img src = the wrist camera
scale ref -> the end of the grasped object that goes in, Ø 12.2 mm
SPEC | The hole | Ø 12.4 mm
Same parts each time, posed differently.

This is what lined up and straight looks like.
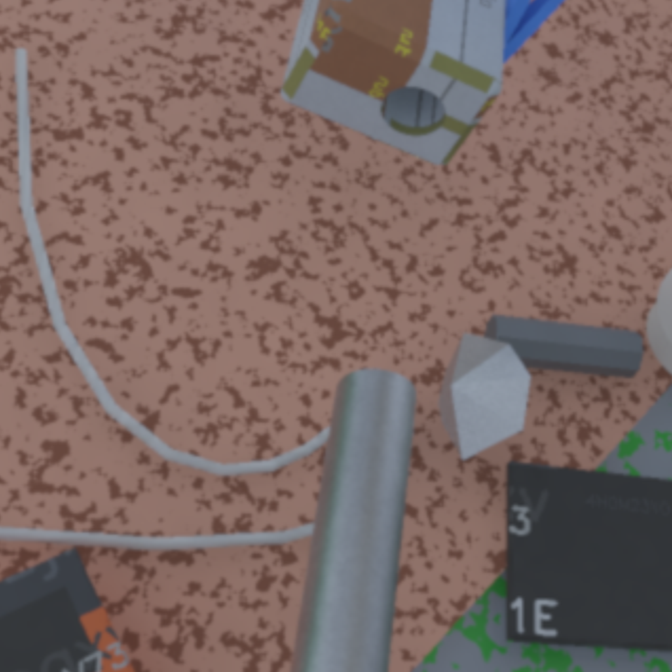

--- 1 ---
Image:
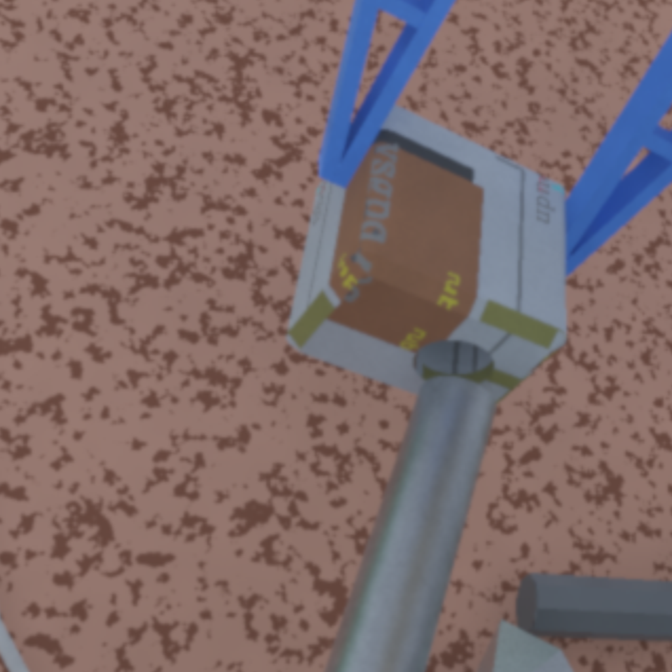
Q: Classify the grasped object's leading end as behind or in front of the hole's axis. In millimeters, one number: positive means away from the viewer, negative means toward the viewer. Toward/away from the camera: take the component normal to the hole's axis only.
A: 3.6
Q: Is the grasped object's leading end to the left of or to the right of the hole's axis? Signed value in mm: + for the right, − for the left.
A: 1.0
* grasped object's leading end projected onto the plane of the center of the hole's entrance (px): [459, 378]

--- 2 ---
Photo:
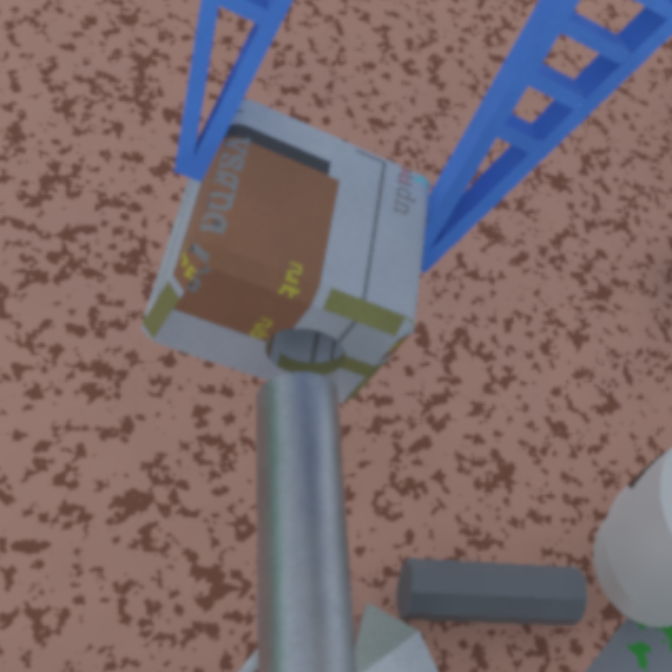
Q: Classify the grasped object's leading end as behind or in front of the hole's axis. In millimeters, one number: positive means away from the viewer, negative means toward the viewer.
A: 0.0
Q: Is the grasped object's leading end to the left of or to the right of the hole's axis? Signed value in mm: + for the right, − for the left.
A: 0.0
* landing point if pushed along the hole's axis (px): [305, 352]

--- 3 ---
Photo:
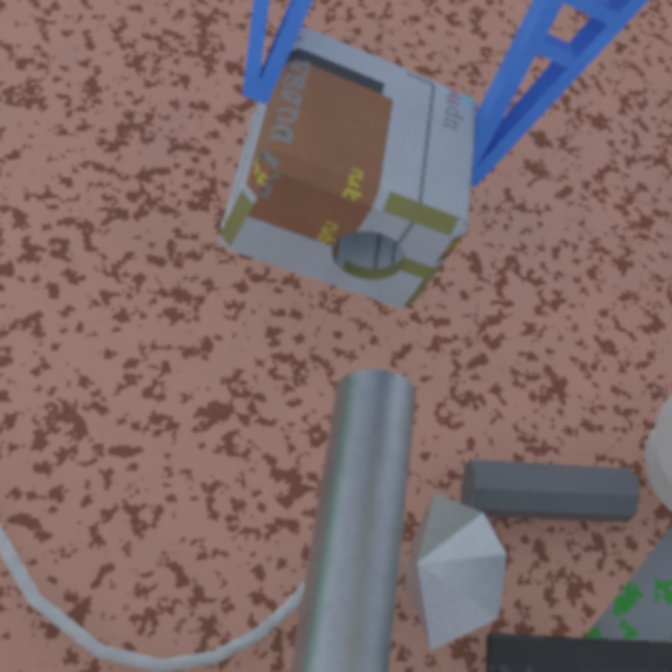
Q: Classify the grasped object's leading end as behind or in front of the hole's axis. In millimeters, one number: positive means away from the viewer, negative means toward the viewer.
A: -1.2
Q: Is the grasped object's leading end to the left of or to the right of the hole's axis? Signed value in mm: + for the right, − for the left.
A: 4.2
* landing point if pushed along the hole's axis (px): [394, 254]

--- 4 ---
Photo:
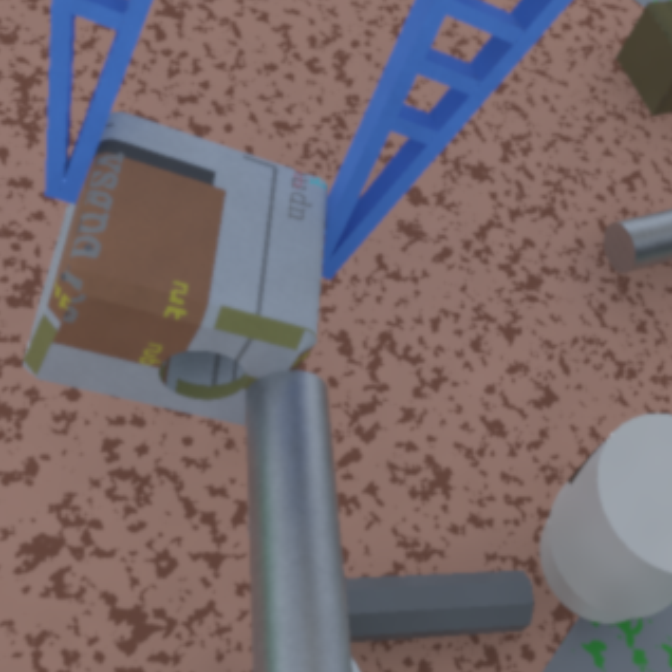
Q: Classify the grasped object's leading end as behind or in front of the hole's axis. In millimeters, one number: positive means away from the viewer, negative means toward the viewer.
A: 1.9
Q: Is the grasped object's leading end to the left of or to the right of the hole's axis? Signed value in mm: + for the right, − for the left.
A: 12.2
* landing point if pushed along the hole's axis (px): [287, 389]

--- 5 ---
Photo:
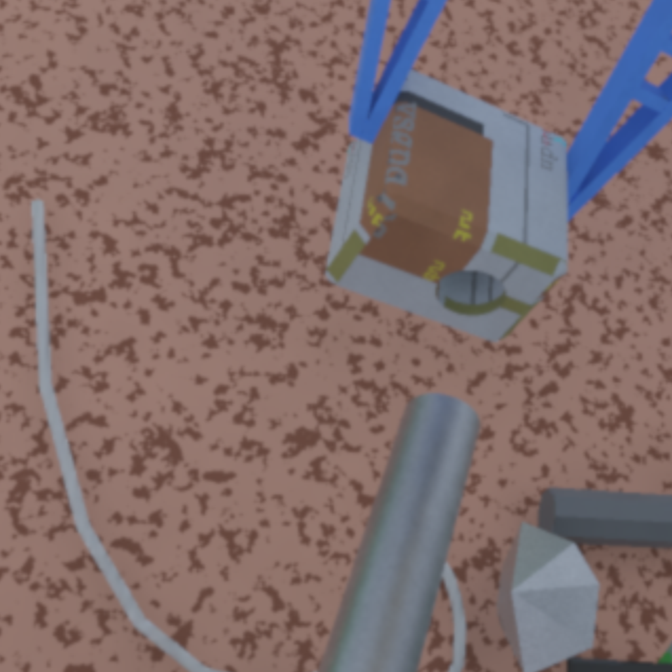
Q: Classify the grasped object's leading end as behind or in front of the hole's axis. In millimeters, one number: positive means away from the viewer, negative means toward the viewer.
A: -2.5
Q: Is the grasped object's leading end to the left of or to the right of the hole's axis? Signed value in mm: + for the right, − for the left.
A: -3.1
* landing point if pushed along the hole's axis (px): [453, 282]

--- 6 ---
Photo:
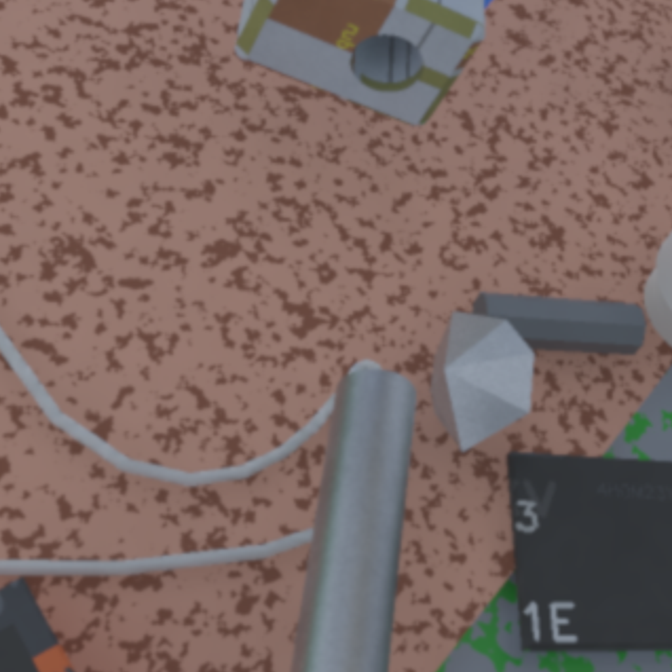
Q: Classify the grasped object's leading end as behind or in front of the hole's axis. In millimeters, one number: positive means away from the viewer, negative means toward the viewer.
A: 21.5
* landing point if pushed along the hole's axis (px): [386, 157]

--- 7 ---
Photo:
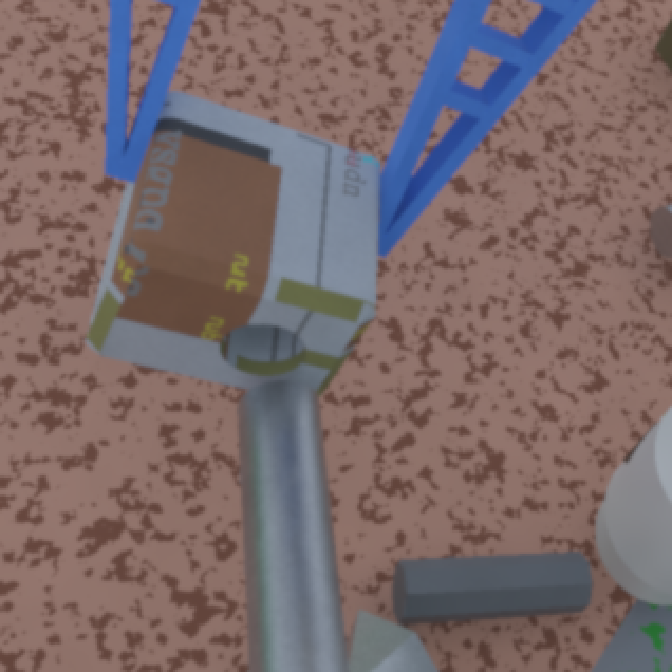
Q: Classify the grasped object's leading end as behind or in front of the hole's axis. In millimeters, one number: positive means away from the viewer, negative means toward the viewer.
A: 9.5
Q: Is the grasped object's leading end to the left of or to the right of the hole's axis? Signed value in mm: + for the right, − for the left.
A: 3.1
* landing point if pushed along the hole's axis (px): [280, 390]
